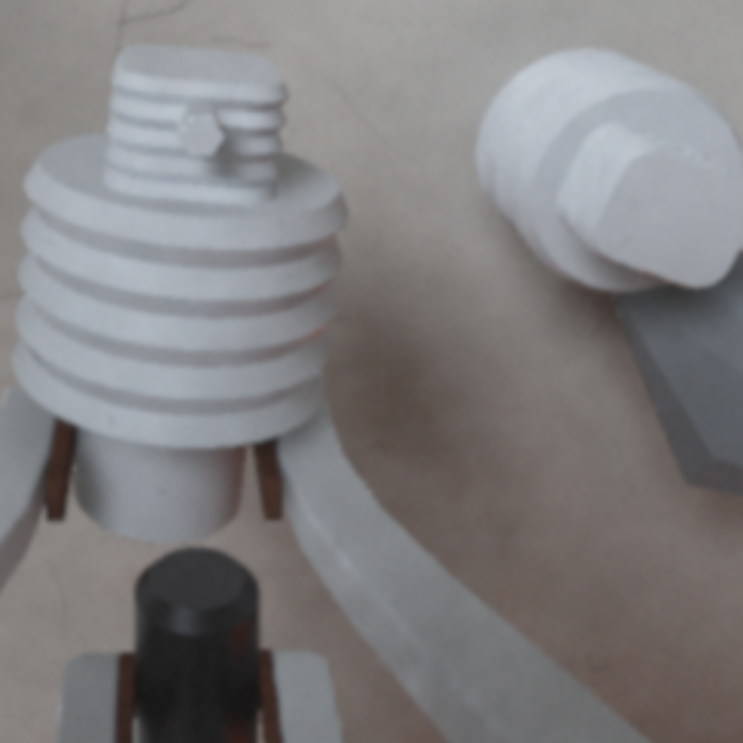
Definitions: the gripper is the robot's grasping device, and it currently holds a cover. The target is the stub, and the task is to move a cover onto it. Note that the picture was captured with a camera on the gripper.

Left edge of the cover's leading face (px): (73, 484)
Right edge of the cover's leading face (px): (240, 498)

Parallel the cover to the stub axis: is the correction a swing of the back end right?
No

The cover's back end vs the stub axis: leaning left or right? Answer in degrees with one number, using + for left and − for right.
-5
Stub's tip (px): (197, 576)
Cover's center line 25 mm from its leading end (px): (175, 309)

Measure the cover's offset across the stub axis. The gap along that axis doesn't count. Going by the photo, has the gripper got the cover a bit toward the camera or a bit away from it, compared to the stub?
A bit toward the camera, 1.0 mm.

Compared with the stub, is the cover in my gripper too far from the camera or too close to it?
It's too close to the camera.
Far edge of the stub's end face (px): (196, 546)
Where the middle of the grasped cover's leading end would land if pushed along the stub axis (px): (157, 581)
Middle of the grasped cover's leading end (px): (156, 491)
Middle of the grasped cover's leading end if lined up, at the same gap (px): (197, 486)
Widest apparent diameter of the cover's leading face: 169 px
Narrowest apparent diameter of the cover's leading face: 99 px

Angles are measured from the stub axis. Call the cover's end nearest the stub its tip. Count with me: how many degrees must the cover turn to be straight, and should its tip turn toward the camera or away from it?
2 degrees, toward the camera.
